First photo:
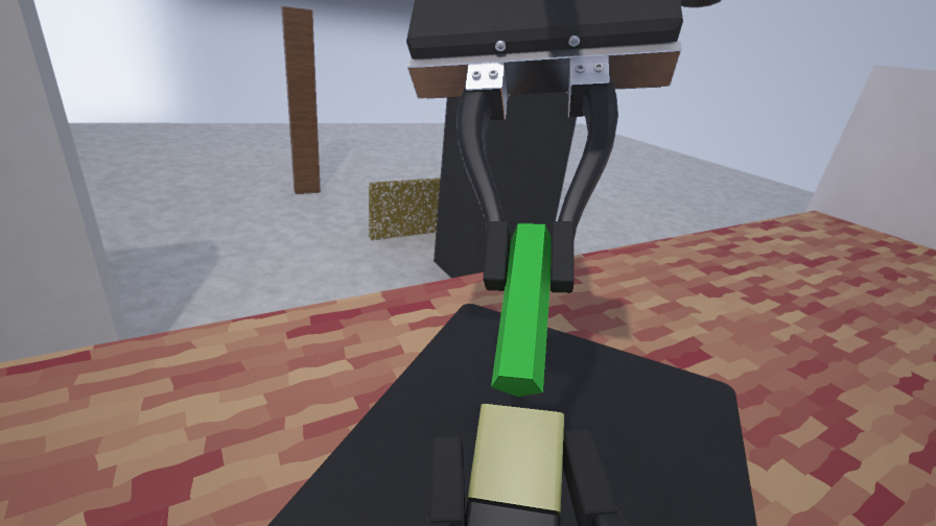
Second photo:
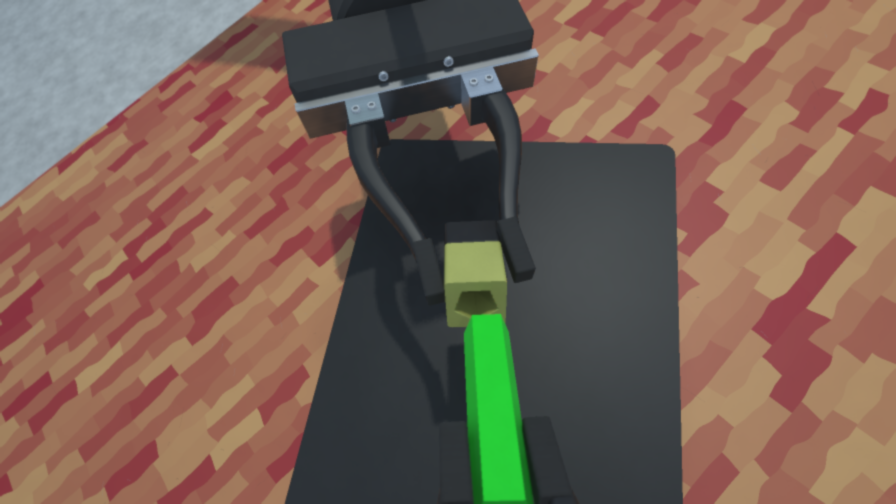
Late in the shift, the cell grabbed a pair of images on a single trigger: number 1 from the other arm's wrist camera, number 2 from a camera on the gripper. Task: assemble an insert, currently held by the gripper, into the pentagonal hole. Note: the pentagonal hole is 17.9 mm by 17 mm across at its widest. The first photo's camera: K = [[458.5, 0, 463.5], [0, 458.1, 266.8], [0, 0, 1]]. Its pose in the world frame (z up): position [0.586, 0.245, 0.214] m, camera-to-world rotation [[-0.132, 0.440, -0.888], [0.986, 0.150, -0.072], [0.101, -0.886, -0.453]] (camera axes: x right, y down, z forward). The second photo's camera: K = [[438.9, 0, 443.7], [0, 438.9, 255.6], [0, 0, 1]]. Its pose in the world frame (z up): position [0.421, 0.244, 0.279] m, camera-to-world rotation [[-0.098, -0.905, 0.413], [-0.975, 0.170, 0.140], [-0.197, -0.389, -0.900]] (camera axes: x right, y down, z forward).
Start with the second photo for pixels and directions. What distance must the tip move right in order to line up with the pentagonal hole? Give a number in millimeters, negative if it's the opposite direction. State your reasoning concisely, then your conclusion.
Tip at [486, 327], pentagonal hole at [476, 305]
Gap along the axis ≈ 12.0 mm
Pushed straight in, it lands at [484, 305]
Its miss has a component of 8.0 px right
Scale that way ≈ 2.45 px/mm
Offset = 8.0 / 2.45 = 3.3 mm
Final answer: -3.3
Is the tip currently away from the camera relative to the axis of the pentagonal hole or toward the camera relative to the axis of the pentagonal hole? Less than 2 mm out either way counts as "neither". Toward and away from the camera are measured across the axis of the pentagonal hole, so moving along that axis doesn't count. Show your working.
The second photo: tip at [486, 327], pentagonal hole at [476, 305]
The first photo: tip at [516, 386], pentagonal hole at [523, 422]
Let g be the gap along the axis, d the offset away from the second photo's camera, and s the offset to the right in the second photo
s ≈ 3.3 mm
In the second photo it looks 9.1 mm out along the axis: 0.71 g + 0.7 d - 0.01 s = 9.1
In the first photo it looks 11.1 mm out along the axis: 0.95 g - 0.31 d = 11.1
Solving: g = 12.0 mm, d = 0.9 mm
Final answer: neither
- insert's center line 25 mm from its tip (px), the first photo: [523, 321]
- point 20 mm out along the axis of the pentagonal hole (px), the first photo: [528, 364]
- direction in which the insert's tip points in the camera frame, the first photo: [-0.16, 0.80, -0.58]
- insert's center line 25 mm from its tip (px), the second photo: [491, 382]
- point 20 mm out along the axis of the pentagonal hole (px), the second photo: [478, 343]
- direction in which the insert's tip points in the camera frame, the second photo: [0.00, -0.63, 0.78]
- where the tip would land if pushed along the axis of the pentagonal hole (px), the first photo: [512, 421]
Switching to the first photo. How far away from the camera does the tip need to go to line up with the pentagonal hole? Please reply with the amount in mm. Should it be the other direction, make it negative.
-0.9
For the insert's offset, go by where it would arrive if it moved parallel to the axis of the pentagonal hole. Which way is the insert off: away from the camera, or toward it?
away
